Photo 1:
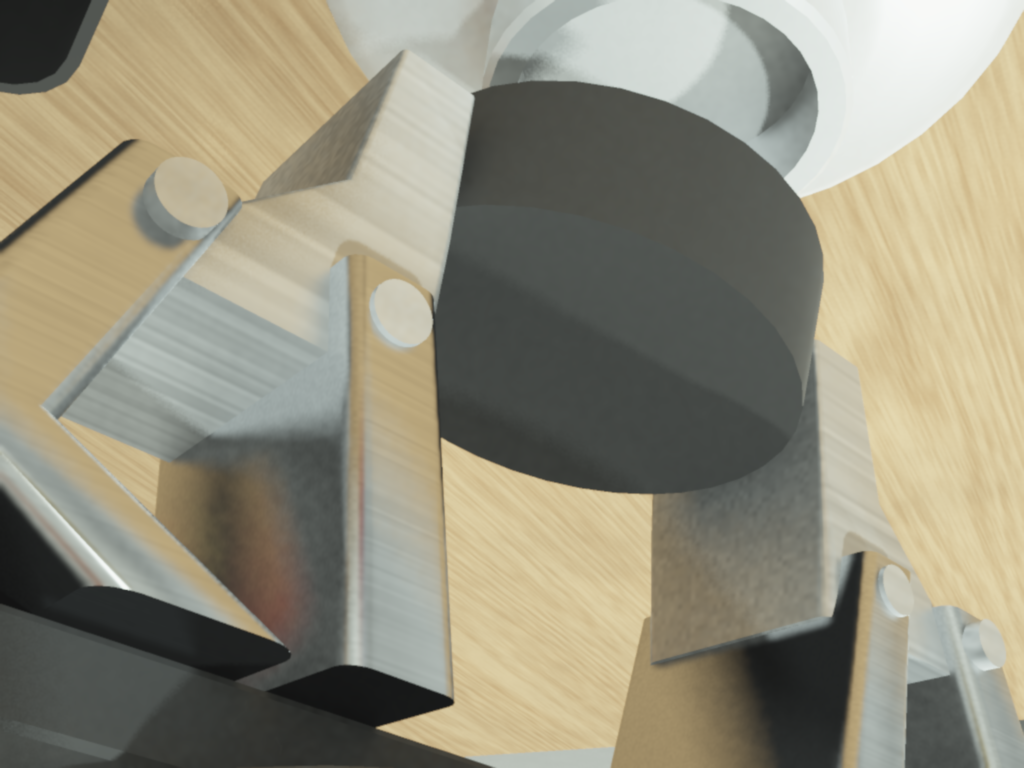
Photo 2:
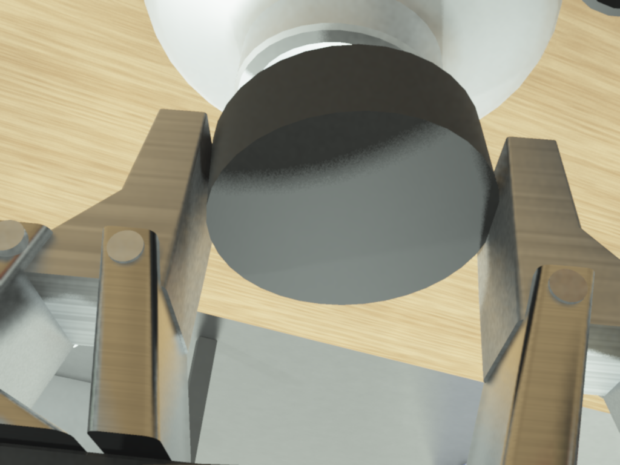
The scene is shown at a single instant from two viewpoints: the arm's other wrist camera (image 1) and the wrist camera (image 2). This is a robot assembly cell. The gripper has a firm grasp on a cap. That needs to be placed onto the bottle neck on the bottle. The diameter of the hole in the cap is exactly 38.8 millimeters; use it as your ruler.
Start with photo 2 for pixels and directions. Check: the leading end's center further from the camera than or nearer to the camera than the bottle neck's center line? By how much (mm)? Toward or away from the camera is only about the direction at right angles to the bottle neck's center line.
6.0 mm nearer
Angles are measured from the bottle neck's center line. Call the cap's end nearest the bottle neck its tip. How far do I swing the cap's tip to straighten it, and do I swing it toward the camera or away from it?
8°, toward the camera
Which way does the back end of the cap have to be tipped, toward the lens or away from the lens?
Away from the lens
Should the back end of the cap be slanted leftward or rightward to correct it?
It should be slanted leftward.
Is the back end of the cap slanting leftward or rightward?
It slants rightward.
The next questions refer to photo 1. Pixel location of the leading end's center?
(596, 252)
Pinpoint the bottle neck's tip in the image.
(662, 120)
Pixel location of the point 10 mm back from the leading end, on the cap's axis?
(571, 333)
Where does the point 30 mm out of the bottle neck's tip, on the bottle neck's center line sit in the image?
(656, 358)
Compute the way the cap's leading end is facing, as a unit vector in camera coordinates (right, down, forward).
[0.27, -0.81, 0.52]
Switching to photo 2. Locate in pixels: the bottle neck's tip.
(336, 108)
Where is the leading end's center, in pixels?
(346, 156)
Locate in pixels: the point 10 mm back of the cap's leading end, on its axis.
(350, 201)
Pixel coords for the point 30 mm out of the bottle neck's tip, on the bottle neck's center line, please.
(322, 248)
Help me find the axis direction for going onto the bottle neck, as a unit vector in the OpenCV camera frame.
[0.10, -0.84, 0.53]
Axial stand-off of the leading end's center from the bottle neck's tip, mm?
15.8 mm
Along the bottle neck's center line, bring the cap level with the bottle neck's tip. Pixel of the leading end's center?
(352, 85)
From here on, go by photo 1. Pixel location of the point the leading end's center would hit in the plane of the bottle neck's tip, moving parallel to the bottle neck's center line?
(604, 137)
